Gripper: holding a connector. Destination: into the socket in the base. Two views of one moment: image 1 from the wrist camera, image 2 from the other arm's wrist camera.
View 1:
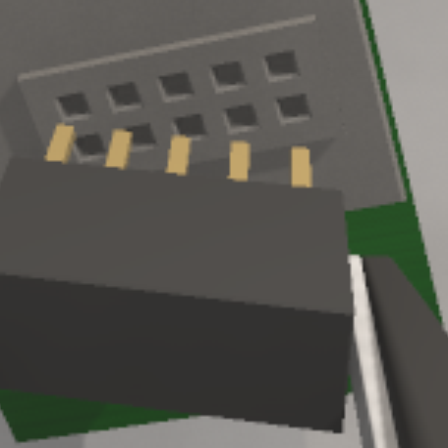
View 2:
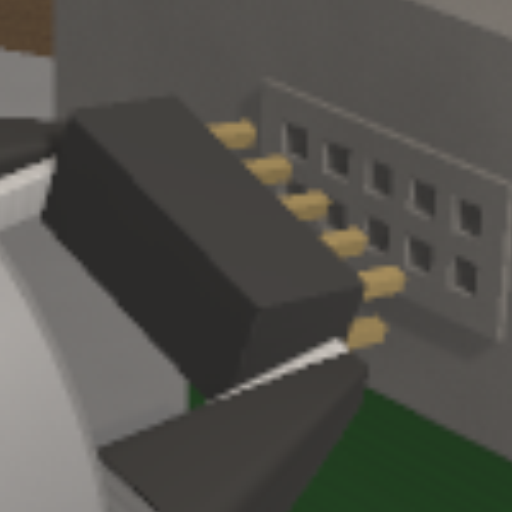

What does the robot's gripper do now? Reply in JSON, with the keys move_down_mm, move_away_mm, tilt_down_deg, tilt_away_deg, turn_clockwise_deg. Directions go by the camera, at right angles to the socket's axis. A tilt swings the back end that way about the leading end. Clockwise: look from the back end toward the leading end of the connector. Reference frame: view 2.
{"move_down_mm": 0.0, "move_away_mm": 0.0, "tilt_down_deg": 6, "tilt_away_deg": 0, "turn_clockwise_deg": -16}
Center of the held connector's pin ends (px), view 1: (180, 167)
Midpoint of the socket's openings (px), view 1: (182, 108)
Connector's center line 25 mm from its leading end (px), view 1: (156, 336)
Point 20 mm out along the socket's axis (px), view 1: (178, 221)
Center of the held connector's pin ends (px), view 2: (313, 229)
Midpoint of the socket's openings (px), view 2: (376, 208)
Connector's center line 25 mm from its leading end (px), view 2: (155, 260)
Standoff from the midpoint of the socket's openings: 11.3 mm
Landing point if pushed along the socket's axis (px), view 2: (376, 208)
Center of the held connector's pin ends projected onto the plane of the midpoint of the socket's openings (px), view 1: (182, 108)
